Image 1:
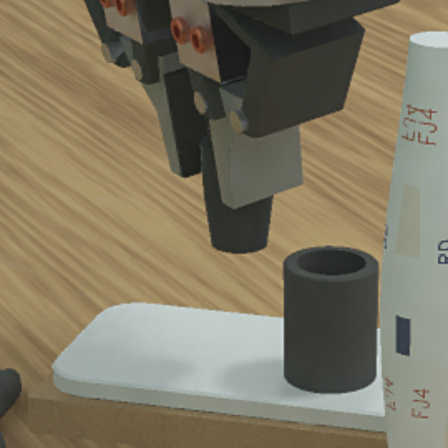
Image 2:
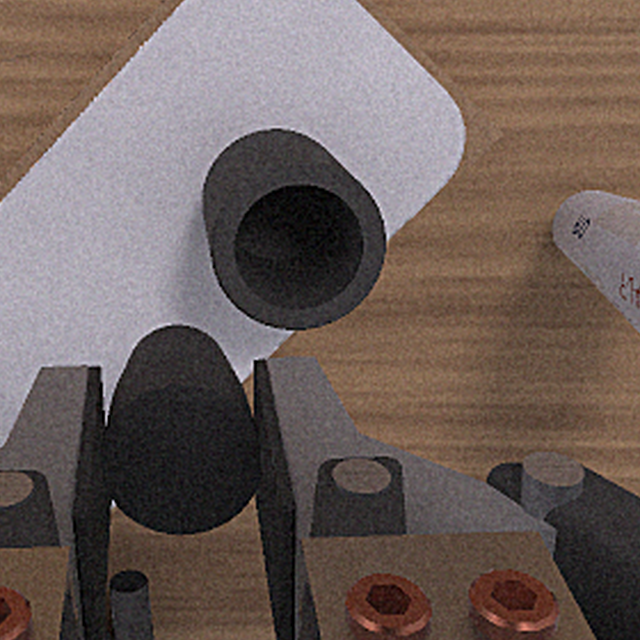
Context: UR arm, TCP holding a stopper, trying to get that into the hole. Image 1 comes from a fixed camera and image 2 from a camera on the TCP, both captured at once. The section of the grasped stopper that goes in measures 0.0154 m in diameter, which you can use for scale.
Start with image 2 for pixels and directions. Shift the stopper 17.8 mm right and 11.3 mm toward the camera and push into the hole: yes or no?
Yes. It's already straight, so go ahead.
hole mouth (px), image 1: (331, 262)
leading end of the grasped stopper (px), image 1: (239, 243)
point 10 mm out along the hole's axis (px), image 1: (331, 219)
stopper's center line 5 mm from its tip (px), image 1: (239, 222)
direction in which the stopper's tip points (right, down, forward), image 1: [-0.04, 0.90, 0.43]
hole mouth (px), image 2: (298, 248)
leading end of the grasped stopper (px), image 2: (177, 372)
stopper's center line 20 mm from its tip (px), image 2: (180, 446)
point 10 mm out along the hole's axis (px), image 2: (310, 271)
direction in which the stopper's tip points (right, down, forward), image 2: [0.02, -0.25, 0.97]
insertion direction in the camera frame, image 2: [0.02, -0.25, 0.97]
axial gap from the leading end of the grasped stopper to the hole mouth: 2.0 mm
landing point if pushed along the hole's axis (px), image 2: (177, 366)
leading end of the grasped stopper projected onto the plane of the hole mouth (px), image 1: (239, 252)
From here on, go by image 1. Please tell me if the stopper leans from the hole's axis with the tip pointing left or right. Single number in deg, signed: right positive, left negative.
0
